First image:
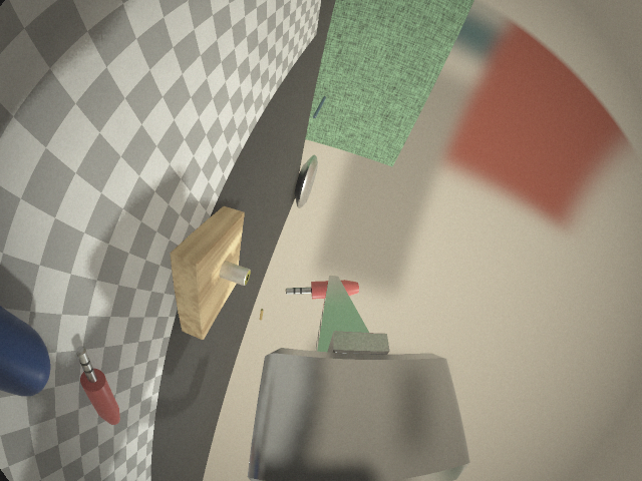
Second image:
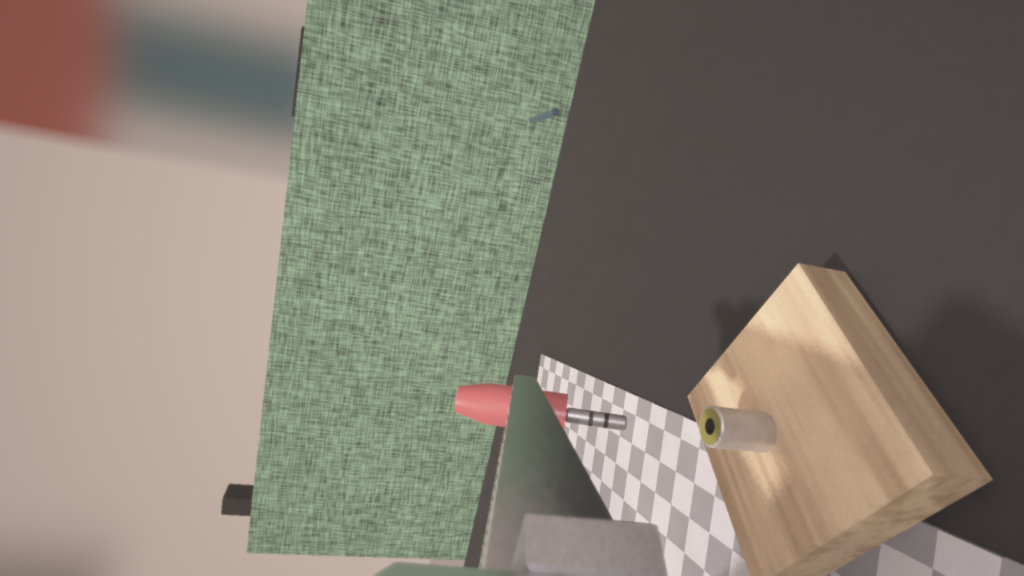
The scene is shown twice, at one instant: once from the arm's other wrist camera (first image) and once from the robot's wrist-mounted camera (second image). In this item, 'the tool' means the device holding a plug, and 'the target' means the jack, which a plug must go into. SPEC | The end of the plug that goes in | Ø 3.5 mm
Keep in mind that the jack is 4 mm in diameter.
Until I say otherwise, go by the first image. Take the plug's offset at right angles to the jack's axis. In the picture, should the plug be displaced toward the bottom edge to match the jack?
No
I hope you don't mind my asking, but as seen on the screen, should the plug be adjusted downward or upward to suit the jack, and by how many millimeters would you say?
Upward, 0.8 mm
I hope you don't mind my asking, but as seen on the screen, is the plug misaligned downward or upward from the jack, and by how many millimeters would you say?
Downward, 0.8 mm
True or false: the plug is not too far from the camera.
True
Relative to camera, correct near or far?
Far
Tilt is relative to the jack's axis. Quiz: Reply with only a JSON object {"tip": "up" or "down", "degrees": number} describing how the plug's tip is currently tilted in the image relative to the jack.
{"tip": "down", "degrees": 19}
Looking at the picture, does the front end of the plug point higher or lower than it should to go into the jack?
lower
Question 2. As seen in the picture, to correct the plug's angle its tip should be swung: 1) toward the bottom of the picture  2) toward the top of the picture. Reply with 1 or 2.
2
